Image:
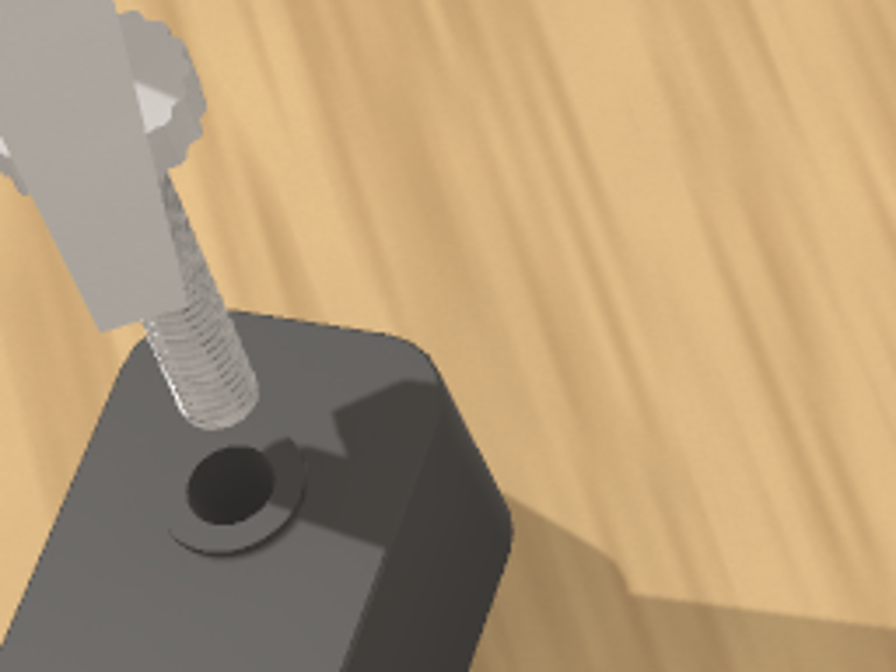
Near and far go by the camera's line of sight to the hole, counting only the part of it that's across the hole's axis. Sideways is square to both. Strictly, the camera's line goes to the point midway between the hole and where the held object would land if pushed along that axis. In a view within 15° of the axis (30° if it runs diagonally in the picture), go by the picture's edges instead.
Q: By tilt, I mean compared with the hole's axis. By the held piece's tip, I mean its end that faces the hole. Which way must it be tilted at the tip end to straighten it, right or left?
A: right

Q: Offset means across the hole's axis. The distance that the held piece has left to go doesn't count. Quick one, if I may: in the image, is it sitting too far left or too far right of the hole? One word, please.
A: right

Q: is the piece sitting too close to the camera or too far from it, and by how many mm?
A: too far from the camera, 3 mm

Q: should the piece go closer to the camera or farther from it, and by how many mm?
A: closer to the camera, 3 mm

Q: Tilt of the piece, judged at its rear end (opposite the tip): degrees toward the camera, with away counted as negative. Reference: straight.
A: -5°

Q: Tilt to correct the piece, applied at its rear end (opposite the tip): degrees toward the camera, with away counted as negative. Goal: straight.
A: 5°
